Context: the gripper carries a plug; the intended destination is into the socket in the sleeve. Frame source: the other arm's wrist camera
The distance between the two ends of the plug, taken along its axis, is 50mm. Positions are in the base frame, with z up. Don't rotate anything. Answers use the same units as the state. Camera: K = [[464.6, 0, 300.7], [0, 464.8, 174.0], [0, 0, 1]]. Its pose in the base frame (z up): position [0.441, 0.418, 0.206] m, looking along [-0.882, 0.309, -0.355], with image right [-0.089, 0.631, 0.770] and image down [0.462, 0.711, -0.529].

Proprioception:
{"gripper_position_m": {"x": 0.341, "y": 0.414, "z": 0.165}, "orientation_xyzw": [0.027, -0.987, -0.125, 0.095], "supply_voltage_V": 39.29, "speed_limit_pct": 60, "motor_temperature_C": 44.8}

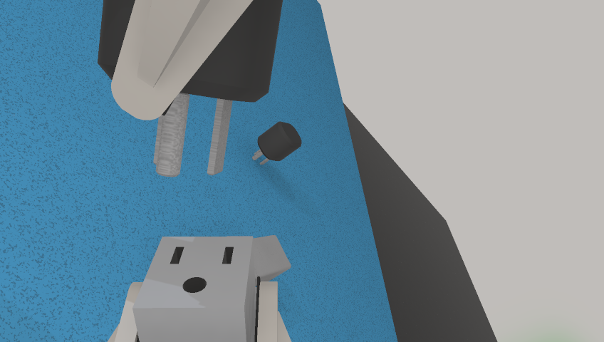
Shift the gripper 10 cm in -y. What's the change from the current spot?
{"x": 0.000, "y": -0.100, "z": 0.000}
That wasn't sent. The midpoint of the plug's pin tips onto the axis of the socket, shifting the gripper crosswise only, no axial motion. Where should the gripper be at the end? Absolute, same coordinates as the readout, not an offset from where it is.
{"x": 0.342, "y": 0.416, "z": 0.167}
